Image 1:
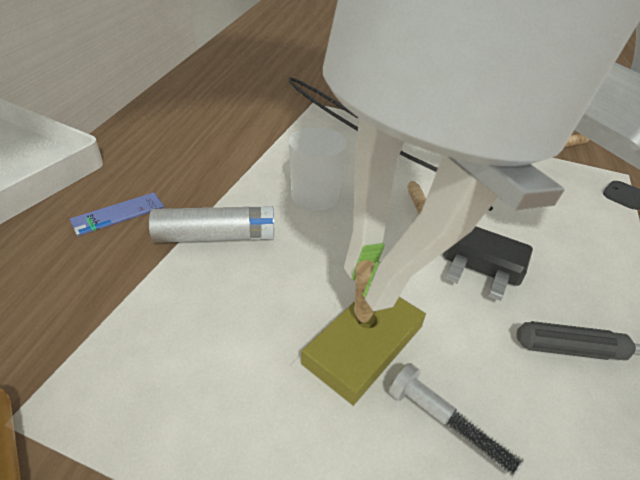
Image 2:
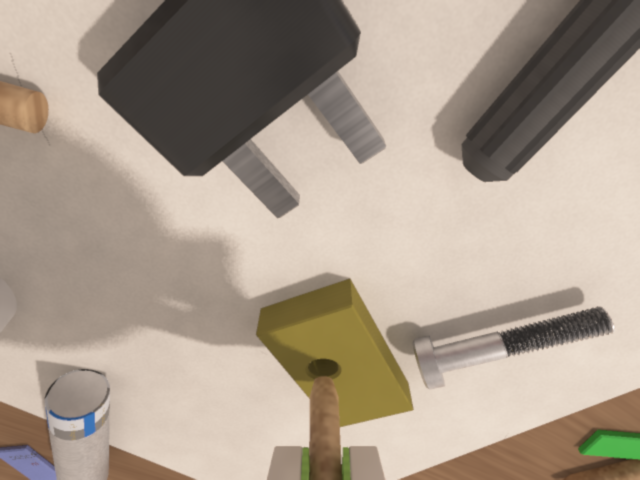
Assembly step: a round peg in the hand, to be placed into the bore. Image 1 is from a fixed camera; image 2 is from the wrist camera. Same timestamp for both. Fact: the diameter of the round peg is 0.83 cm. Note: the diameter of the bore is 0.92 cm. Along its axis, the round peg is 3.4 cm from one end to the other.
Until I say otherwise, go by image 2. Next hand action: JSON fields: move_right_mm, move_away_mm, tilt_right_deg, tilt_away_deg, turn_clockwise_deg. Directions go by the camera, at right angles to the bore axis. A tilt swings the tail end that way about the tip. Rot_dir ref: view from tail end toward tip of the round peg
{"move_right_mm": 0.0, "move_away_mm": -2.3, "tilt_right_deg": -1, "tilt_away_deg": -6, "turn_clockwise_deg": 0}
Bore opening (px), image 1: (367, 318)
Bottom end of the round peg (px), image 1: (363, 317)
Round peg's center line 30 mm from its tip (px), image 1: (366, 273)
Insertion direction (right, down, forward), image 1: [-0.06, 0.75, 0.66]
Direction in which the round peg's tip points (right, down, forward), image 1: [0.03, 0.71, 0.71]
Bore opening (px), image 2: (323, 370)
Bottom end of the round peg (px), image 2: (323, 381)
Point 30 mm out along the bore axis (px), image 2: (322, 479)
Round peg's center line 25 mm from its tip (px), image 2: (325, 475)
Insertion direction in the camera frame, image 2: [0.01, -0.59, 0.81]
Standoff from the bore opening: 2.2 mm
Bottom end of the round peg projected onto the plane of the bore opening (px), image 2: (323, 374)
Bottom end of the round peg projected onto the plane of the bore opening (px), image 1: (363, 320)

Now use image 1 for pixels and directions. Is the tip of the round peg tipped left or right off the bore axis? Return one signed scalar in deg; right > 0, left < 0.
4

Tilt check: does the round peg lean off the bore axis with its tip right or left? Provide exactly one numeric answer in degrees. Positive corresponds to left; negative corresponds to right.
-4

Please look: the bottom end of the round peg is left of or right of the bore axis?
Left

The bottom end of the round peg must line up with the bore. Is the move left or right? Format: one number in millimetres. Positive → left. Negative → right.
-1.8
